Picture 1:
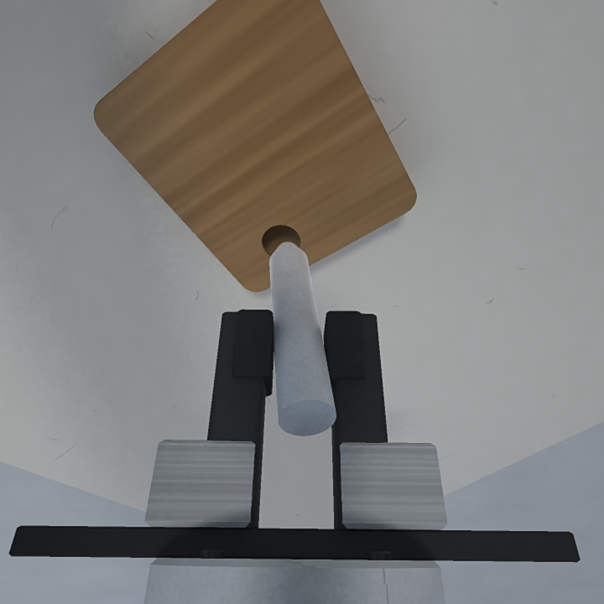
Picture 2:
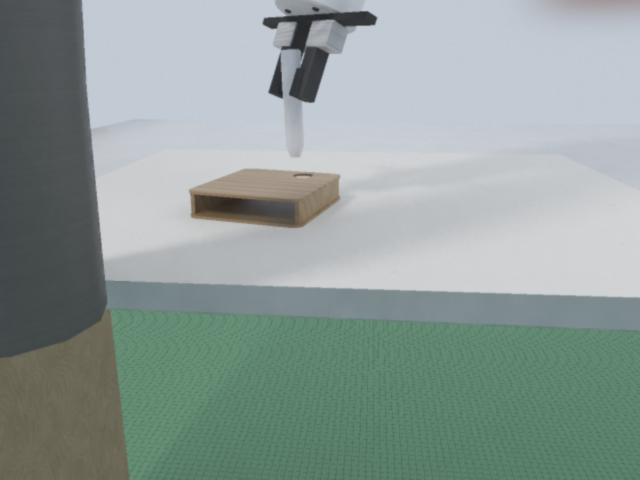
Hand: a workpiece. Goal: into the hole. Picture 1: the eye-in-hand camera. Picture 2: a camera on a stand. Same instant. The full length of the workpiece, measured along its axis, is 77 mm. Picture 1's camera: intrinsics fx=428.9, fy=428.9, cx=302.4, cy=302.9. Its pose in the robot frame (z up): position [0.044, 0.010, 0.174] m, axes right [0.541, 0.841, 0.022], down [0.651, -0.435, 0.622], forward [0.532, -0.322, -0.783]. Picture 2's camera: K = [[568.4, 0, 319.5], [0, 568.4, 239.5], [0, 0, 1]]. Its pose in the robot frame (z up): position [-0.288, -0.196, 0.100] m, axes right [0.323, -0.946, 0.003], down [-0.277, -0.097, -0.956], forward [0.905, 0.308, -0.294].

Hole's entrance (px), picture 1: [281, 242]
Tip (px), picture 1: [287, 250]
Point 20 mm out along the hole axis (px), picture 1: [280, 269]
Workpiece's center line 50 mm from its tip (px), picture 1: [298, 340]
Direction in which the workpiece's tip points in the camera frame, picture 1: [-0.09, -0.62, 0.78]
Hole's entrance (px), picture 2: [302, 175]
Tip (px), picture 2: [295, 157]
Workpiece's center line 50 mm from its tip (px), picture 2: [292, 89]
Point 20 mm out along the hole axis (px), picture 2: [302, 149]
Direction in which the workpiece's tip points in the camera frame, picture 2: [0.04, 0.97, 0.24]
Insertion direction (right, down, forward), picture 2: [0.00, 0.96, 0.29]
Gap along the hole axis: 14.3 mm
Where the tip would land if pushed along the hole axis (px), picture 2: [295, 175]
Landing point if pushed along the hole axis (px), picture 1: [287, 232]
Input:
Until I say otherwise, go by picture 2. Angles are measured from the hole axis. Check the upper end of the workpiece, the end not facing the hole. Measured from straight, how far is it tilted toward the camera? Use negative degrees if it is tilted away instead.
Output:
-3°
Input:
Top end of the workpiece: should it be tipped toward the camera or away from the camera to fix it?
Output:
toward
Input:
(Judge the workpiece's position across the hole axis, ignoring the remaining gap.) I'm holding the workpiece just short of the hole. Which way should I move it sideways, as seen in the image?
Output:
Right.
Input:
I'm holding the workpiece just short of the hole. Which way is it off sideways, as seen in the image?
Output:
Left.
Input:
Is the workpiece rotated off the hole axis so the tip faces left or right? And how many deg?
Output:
Right, 2°
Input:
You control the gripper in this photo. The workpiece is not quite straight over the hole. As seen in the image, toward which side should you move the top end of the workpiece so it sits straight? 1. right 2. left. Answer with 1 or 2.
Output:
1
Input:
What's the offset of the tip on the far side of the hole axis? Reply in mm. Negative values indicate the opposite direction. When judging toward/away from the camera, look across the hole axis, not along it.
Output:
-0.6
